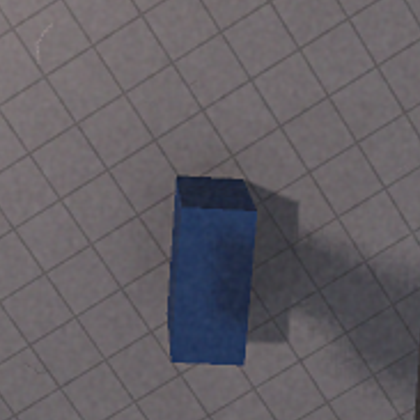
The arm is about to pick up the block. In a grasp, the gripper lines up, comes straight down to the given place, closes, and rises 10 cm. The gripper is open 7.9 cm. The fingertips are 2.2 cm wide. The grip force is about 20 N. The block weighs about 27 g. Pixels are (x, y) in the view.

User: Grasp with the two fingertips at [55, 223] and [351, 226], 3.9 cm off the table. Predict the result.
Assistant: The fingers miss it, and close on air.
